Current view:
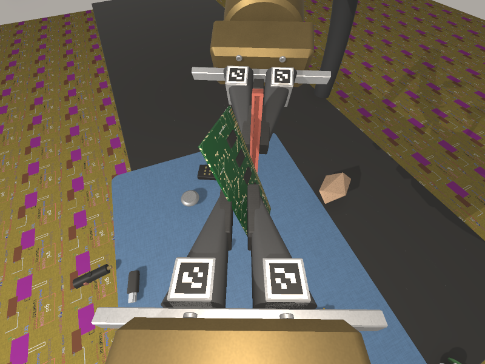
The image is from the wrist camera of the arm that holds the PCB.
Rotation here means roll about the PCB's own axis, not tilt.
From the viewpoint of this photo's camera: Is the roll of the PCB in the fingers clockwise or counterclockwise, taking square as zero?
Counterclockwise
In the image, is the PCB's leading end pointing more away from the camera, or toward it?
Away
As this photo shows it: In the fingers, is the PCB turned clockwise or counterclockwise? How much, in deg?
Counterclockwise, 21°
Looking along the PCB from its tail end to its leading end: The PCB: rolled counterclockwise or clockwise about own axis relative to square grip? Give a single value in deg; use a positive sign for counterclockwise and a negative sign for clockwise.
+21
